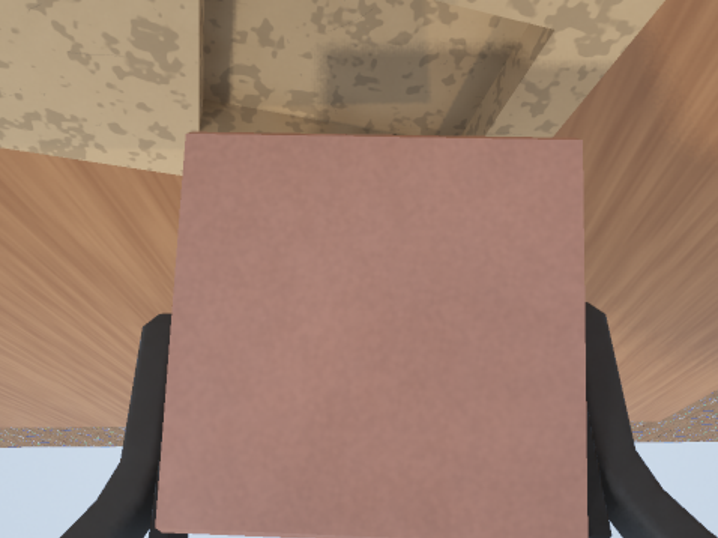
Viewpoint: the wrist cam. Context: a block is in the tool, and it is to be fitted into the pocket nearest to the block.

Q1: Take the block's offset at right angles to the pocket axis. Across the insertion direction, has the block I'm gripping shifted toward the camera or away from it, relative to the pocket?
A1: It has shifted away from the camera.
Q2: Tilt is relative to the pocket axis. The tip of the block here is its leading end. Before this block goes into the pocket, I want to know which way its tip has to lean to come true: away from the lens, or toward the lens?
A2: Away from the lens
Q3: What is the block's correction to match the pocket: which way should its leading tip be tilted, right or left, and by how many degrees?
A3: Left, 2 degrees
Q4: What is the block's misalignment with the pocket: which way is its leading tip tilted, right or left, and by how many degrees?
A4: Right, 2 degrees
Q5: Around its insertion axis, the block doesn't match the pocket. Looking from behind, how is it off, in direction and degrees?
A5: Counter-clockwise by 16°
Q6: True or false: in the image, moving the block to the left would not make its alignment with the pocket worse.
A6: True
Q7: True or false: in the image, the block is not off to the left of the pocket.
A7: True
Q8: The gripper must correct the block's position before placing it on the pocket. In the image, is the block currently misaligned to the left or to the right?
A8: To the right
